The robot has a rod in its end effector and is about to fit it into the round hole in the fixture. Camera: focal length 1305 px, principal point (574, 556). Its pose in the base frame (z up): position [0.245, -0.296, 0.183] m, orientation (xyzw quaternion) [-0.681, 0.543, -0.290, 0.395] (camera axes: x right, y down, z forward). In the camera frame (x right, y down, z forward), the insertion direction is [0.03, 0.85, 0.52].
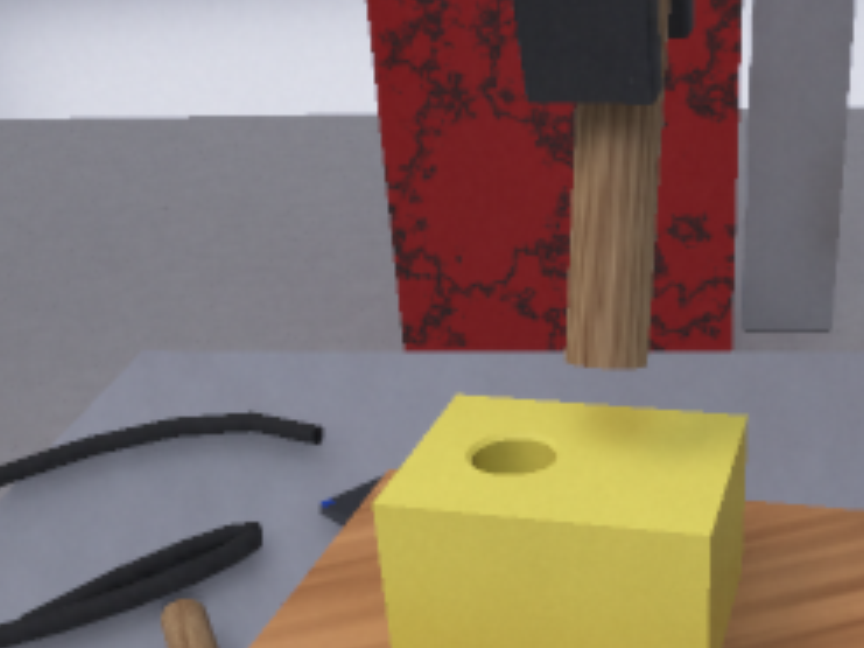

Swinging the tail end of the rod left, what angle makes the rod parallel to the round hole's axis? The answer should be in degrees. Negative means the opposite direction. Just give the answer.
4.9
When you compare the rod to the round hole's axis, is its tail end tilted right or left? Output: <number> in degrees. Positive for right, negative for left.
4.9
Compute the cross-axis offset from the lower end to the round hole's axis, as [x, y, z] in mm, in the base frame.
[-0.4, 14.1, 0.0]
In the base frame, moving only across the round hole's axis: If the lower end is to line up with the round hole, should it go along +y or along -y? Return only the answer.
+y
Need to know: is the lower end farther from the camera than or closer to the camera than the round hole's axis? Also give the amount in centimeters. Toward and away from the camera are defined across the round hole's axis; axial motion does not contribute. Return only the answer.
0.3 cm closer
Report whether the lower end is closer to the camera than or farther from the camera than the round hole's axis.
Closer
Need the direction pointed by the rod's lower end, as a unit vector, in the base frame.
[-0.27, 0.01, -0.96]
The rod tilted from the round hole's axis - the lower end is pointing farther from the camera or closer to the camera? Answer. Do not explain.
Closer
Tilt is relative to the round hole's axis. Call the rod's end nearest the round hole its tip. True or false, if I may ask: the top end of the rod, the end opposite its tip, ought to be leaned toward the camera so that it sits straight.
True
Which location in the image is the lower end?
(606, 363)
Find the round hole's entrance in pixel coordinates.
(513, 452)
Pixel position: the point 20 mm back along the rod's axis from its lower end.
(614, 213)
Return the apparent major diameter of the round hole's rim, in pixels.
85
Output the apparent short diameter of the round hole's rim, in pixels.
38
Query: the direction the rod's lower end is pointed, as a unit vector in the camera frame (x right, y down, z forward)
[-0.05, 0.96, 0.28]
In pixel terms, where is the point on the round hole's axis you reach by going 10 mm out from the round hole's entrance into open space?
(509, 389)
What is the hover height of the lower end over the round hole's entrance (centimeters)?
1.5
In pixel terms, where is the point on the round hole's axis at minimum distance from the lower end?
(507, 357)
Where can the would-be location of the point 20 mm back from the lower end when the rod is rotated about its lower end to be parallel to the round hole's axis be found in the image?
(603, 219)
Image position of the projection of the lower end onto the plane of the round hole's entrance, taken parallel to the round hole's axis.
(608, 459)
